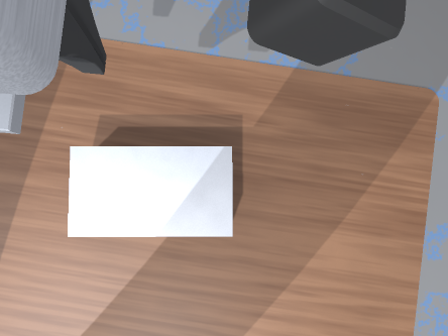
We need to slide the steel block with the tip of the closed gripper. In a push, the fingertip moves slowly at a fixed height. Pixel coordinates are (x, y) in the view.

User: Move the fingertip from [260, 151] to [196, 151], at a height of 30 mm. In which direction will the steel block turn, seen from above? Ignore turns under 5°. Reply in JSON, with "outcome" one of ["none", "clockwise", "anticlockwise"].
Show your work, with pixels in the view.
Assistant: In the view, it goes mostly left.
The center of mass is at [155, 191].
The push's line passes above the center of mass.
Pushing left, above the center of mass, turns it counterclockwise.
Answer: {"outcome": "anticlockwise"}
